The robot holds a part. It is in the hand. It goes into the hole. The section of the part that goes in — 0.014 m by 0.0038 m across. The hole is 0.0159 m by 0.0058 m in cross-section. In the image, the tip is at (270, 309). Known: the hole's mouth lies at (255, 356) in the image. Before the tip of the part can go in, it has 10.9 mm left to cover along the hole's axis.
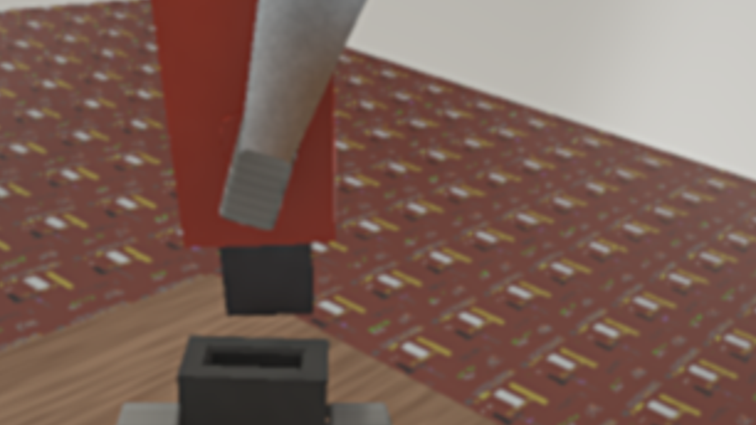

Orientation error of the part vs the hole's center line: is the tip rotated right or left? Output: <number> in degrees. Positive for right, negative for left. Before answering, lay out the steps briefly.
Tip at (270, 309)
30 mm back along its center line: (256, 125)
If it were straight, that would be at (270, 118)
The difference has a component of 13.8 px left
At about 7.06 px/mm, that's 13.8 / 7.06 = 2.0 mm
Its rear end leans asin(2.0 / 30) = 4° that way, so its tip points right
Answer: 4
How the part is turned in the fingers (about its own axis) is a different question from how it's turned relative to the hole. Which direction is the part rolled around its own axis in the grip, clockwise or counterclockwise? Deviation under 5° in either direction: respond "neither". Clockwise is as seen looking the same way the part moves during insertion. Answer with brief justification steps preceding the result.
Across its tip, its midline runs from (229, 311) to (312, 308)
Square in the fingers, that would run from (229, 311) to (312, 308)
So it's rolled about 0°
Answer: neither
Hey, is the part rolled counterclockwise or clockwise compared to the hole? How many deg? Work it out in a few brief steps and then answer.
Across its tip, its midline runs from (229, 311) to (312, 308)
Matched to the hole, that would run from (229, 310) to (312, 308)
So it's rolled about 0°
Answer: 0°
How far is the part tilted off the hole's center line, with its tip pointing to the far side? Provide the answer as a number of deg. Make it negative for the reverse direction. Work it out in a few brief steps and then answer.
If it were straight, the part would be seen about 65° from end-on
It's seen about 59° from end-on
Its rear end leans 65 - 59 = 6° to the near side, so its tip points to the far side
Answer: 6
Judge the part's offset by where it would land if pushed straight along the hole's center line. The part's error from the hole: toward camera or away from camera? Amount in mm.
Toward camera, 4.6 mm.
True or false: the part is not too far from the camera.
True
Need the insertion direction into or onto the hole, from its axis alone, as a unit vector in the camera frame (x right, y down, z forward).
[0.01, 0.84, 0.54]
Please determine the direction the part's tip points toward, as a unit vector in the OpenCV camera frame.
[0.08, 0.79, 0.61]
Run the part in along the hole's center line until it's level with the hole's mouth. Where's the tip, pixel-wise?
(270, 369)
